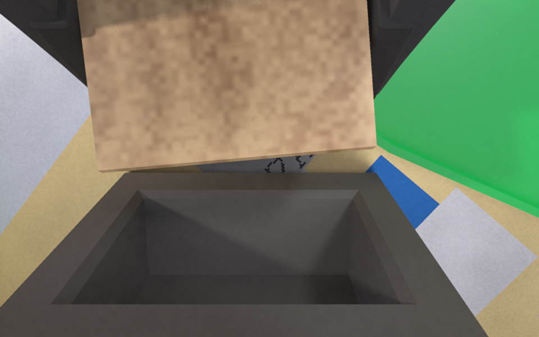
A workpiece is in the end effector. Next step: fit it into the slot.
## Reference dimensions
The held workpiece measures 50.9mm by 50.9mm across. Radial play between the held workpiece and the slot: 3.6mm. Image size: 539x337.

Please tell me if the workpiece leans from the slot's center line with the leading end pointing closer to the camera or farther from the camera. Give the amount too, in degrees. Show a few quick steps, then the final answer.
If it were straight, the workpiece would be seen about 76° from end-on
It's seen about 86° from end-on
Its rear end leans 86 - 76 = 10° farther from the camera, so its leading end points closer to the camera
So: closer, 10°
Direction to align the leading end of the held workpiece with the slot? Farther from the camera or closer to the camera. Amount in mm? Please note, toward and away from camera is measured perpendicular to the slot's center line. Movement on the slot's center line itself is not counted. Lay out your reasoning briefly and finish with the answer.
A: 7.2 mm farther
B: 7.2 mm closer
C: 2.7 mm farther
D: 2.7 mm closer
Leading end at [244, 151], slot at [242, 232]
Gap along the axis ≈ 17.0 mm
Pushed straight in, it lands at [245, 221]
Its miss has a component of 11.7 px farther from the camera
Scale that way ≈ 1.63 px/mm
Offset = 11.7 / 1.63 = 7.2 mm
So: B
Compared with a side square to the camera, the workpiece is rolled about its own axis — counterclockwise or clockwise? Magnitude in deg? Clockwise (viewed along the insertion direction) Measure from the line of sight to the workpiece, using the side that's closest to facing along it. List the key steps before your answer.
Across its leading end, its midline runs from [136, 160] to [353, 141]
Square to the camera, that would run from [135, 161] to [351, 141]
So it's rolled about 3° clockwise
So: clockwise, 3°
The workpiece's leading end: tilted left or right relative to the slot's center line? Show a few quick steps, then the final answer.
Leading end at [244, 151]
30 mm back along its center line: [231, 17]
If it were straight, that would be at [242, 15]
The difference has a component of 11.0 px left
At about 4.59 px/mm, that's 11.0 / 4.59 = 2.4 mm
Its rear end leans asin(2.4 / 30) = 5° that way, so its leading end points right
So: right
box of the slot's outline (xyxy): [66, 192, 403, 298]
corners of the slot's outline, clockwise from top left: [143, 192], [352, 192], [403, 298], [66, 298]
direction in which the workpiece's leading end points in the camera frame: [0.09, 0.99, 0.10]
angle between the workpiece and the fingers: 72°
